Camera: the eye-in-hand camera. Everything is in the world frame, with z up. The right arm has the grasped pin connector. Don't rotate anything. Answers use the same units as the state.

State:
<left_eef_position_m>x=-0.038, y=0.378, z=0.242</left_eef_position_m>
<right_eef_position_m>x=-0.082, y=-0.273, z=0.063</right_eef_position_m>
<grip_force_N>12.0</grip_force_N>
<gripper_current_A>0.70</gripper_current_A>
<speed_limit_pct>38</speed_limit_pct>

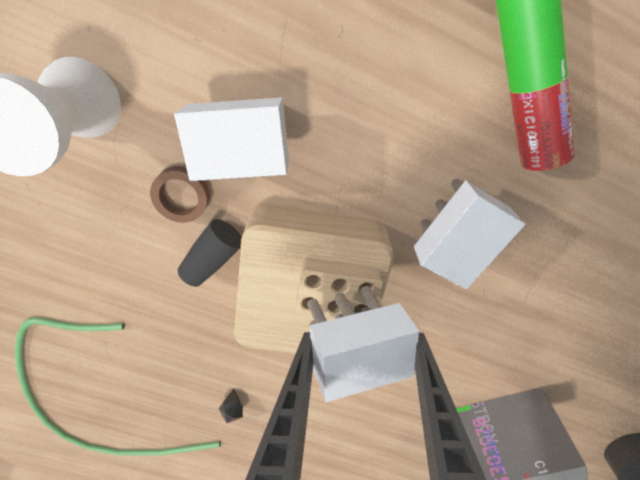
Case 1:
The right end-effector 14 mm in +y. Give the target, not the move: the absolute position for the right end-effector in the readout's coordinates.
x=-0.082, y=-0.259, z=0.063

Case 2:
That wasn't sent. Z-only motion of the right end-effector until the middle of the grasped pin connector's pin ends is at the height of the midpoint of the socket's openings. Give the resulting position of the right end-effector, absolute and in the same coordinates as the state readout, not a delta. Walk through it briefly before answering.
Now at x=-0.082, y=-0.273, z=0.063
Move by x=0.000, y=0.000, z=-0.006
x: -0.082 + 0.000 = -0.082
y: -0.273 + 0.000 = -0.273
z: 0.063 - 0.006 = 0.057
Answer: x=-0.082, y=-0.273, z=0.057
